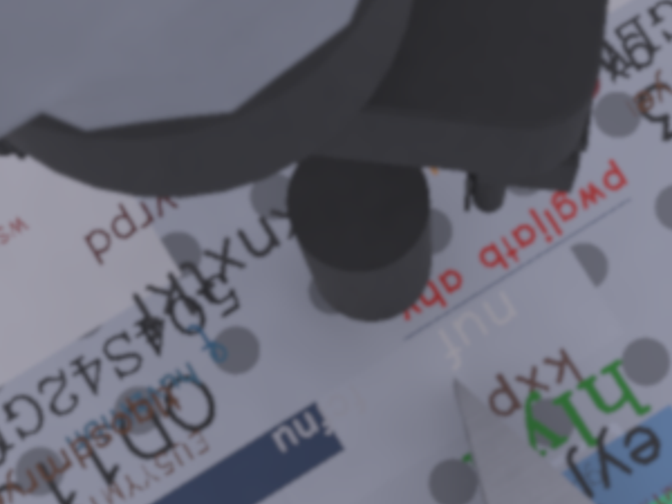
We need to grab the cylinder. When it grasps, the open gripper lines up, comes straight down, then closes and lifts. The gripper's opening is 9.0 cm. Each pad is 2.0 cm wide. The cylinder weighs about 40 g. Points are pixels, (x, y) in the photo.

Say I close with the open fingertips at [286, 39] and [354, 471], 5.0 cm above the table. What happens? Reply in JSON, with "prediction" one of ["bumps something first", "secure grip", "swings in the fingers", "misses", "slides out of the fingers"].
{"prediction": "secure grip"}
